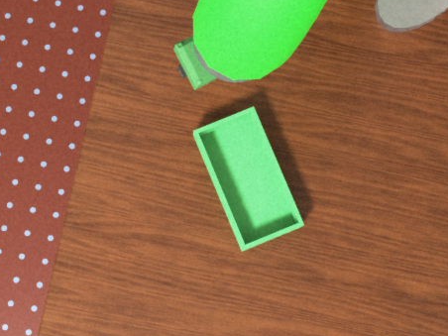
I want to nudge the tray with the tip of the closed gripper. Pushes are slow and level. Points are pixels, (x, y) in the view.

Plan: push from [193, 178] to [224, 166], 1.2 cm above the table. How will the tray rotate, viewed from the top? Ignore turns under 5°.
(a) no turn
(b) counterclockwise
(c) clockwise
c
